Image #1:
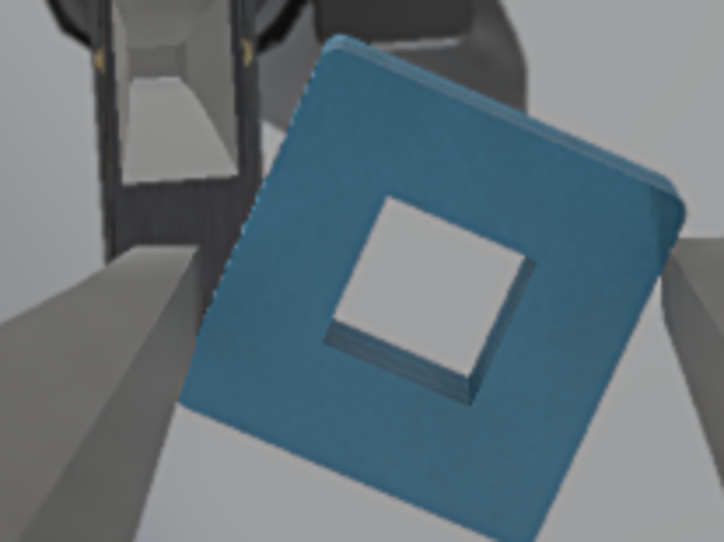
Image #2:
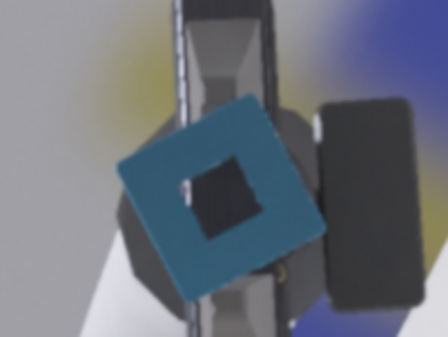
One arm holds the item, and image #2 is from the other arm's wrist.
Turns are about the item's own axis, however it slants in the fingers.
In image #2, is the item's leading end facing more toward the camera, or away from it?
toward

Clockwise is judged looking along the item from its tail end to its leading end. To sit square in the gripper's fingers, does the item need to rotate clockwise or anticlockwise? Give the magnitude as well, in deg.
anticlockwise, 25.0°
